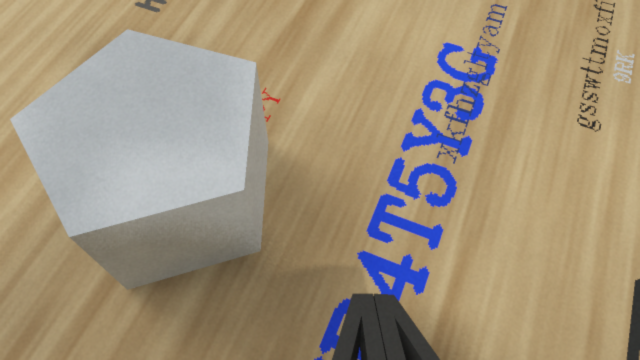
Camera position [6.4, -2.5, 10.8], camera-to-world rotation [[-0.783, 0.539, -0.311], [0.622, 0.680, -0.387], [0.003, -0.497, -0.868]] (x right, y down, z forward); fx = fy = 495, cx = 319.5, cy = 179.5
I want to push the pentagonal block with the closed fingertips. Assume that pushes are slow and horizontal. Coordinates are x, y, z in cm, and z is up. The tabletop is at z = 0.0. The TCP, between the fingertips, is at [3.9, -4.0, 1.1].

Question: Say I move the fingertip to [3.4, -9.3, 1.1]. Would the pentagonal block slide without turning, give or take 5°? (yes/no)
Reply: no

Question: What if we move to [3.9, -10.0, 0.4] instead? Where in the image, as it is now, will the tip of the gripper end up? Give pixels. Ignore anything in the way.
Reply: [212, 129]

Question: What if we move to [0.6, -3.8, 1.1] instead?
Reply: [490, 216]

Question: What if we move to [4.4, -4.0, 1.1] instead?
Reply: [354, 320]
